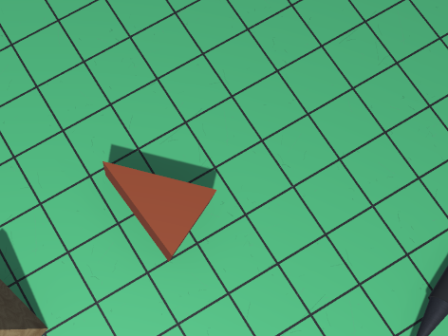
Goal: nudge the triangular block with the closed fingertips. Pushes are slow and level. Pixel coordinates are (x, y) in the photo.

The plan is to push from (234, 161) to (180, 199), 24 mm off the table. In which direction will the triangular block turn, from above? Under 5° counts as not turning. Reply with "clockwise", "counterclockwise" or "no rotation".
clockwise
